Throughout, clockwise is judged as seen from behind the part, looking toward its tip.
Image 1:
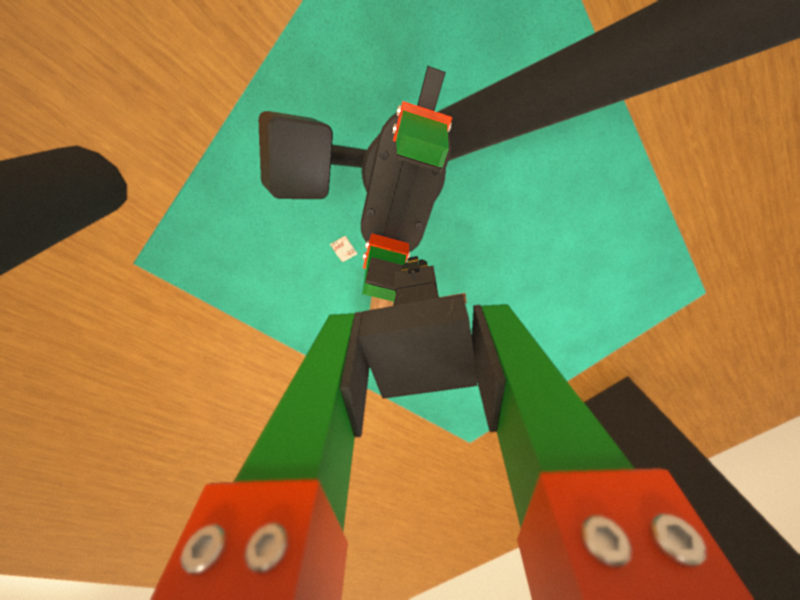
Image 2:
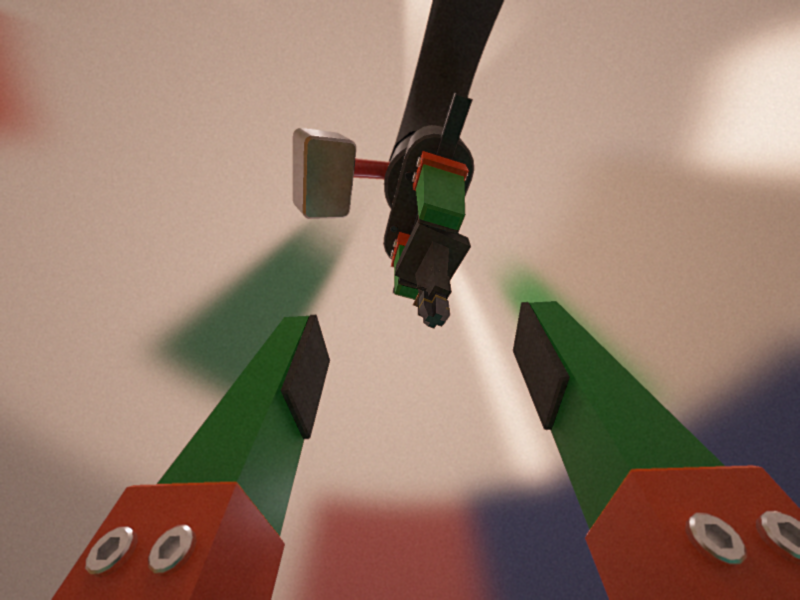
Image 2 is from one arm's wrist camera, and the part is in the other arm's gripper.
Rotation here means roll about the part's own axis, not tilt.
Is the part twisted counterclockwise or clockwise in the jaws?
counterclockwise
